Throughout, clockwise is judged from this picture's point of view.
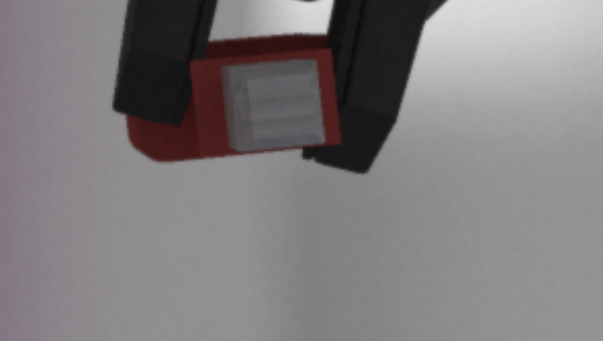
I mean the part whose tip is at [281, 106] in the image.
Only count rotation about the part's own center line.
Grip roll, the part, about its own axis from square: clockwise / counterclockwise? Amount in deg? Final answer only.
counterclockwise, 20 degrees

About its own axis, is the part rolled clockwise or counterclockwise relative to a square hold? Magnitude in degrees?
counterclockwise, 20 degrees
